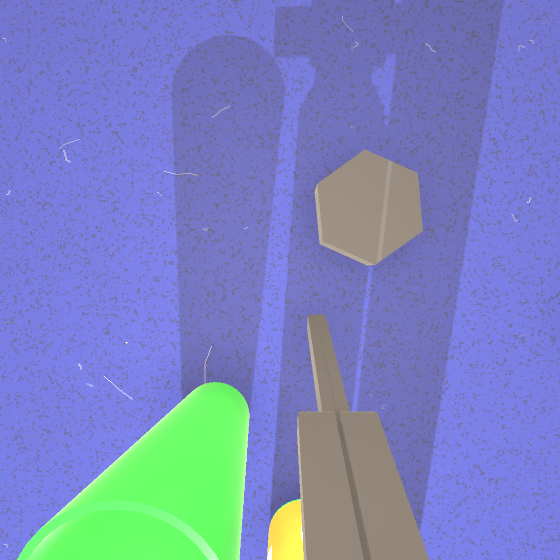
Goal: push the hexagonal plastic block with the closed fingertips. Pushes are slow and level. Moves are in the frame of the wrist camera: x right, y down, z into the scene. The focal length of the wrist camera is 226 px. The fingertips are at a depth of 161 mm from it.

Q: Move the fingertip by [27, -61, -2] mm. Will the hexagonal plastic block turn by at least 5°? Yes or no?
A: No
